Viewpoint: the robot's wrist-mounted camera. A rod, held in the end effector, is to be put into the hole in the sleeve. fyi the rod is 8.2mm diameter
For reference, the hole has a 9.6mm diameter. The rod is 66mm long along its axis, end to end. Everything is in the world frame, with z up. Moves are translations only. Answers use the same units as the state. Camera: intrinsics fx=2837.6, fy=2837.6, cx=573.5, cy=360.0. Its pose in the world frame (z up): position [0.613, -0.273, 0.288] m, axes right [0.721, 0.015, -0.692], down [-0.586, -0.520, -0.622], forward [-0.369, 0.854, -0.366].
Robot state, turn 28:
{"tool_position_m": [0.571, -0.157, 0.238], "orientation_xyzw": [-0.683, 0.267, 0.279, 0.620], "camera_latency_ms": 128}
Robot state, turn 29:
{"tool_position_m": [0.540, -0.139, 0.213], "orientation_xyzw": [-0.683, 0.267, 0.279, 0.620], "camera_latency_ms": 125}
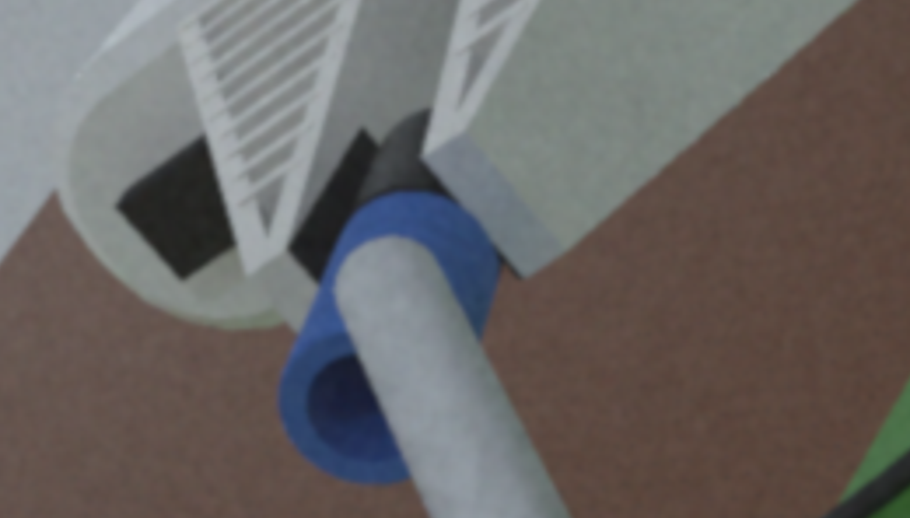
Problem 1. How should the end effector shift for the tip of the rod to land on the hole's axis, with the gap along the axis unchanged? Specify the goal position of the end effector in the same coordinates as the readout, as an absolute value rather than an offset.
[0.530, -0.140, 0.206]
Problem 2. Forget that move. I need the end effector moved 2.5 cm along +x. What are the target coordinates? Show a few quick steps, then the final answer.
Now at [0.540, -0.139, 0.213]
Move by [0.025, 0.000, 0.000]
x: 0.540 + 0.025 = 0.565
y: -0.139 + 0.000 = -0.139
z: 0.213 + 0.000 = 0.213
So: [0.565, -0.139, 0.213]
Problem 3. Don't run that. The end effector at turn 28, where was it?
[0.571, -0.157, 0.238]
